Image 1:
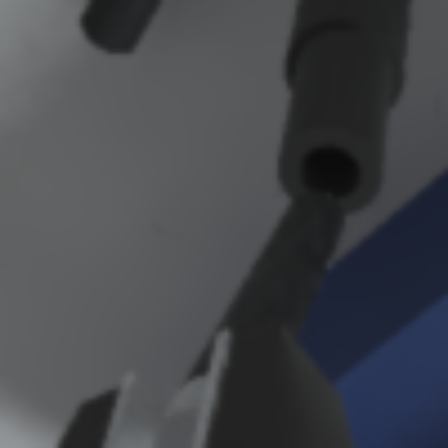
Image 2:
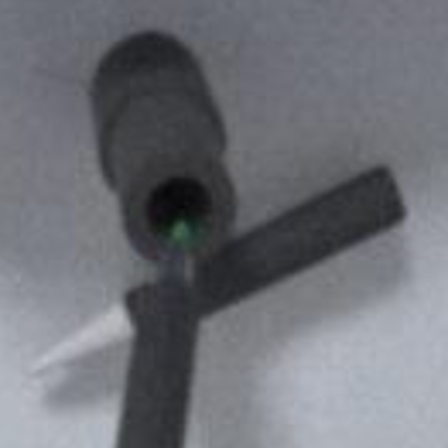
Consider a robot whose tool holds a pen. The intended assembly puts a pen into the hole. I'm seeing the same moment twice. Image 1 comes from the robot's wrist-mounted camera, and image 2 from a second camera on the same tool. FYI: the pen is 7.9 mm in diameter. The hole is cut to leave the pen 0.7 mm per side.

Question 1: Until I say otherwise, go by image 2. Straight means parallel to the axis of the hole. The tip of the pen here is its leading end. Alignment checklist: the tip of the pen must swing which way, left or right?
left
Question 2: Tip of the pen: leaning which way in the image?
Right
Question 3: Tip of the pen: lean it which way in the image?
Left
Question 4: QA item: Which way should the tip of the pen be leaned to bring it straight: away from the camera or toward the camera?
The tip should be leaned 14.9° away from the camera.
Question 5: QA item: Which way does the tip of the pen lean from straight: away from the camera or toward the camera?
The tip leans 14.9° toward the camera.
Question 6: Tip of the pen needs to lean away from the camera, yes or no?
Yes
